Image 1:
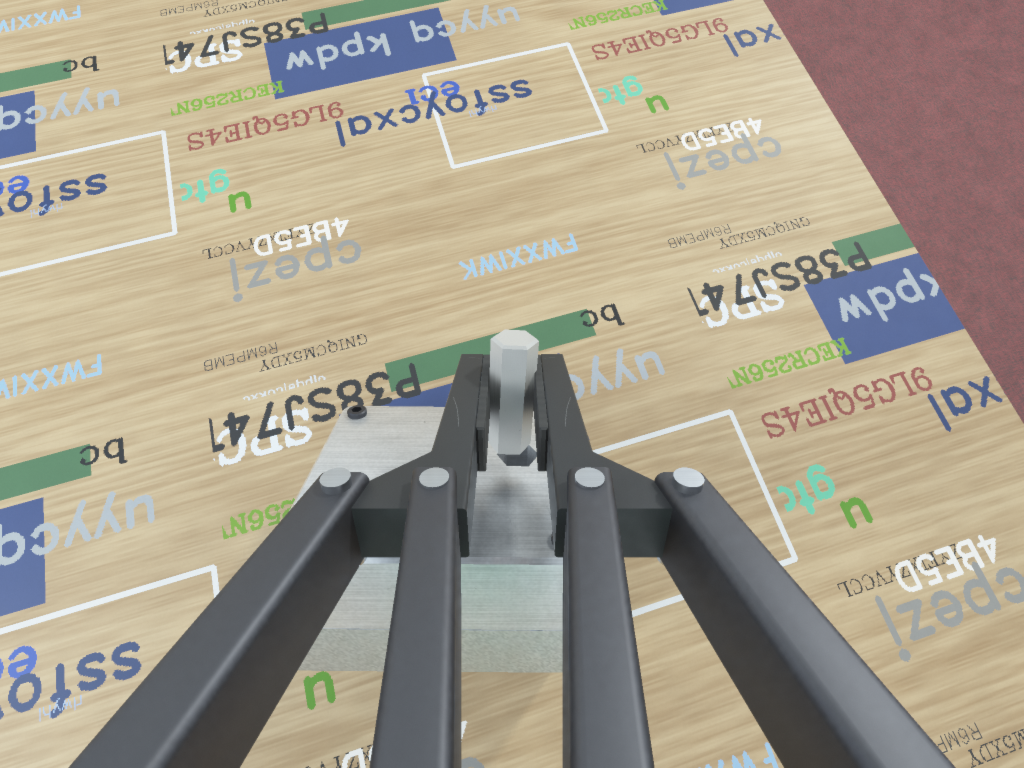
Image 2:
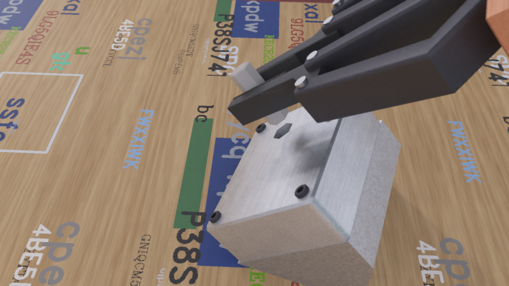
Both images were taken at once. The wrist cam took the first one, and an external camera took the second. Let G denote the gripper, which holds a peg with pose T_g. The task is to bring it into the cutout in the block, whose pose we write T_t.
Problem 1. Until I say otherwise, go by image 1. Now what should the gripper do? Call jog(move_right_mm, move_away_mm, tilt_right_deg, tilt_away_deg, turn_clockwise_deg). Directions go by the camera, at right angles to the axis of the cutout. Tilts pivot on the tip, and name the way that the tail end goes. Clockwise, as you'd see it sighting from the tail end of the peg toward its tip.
jog(2.3, 5.6, -2, 0, 0)
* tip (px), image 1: (508, 444)
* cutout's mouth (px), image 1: (517, 454)
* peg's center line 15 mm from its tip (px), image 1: (511, 391)
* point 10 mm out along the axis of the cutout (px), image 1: (518, 422)
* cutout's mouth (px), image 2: (282, 130)
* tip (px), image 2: (280, 118)
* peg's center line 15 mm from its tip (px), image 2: (258, 93)
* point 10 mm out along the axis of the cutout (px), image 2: (269, 115)
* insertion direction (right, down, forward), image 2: [0.63, 0.68, 0.37]
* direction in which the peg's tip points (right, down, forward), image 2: [0.62, 0.71, 0.35]
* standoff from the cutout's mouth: 7.5 mm
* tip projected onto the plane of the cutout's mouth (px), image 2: (290, 130)
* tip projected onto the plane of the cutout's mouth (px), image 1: (508, 468)
